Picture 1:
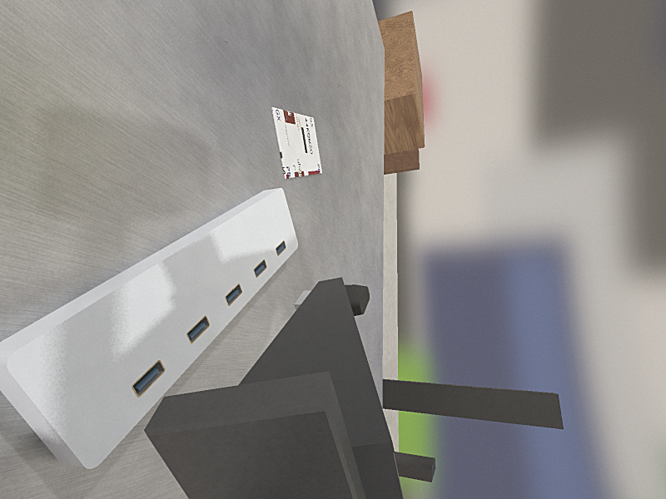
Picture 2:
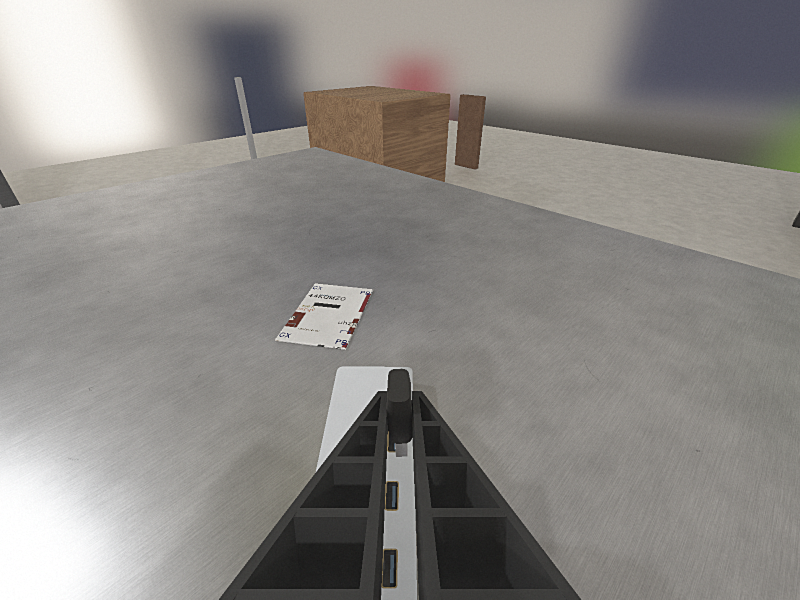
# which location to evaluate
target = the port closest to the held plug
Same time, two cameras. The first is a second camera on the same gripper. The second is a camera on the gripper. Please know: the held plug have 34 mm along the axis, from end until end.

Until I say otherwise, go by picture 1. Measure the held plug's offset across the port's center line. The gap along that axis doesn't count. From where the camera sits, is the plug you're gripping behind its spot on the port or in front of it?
Behind

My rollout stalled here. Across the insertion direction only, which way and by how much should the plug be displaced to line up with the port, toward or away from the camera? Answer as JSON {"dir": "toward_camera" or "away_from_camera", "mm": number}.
{"dir": "toward_camera", "mm": 2.0}

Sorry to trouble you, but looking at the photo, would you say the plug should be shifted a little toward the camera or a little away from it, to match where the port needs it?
toward

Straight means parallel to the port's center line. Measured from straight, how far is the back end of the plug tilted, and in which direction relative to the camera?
2°, toward the camera

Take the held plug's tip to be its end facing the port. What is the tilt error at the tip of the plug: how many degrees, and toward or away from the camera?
2° away from the camera

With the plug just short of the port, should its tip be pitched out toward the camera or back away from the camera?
Out toward the camera

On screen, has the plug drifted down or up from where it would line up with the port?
Down

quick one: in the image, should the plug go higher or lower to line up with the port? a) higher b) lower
a

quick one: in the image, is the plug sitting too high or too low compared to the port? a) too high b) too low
b
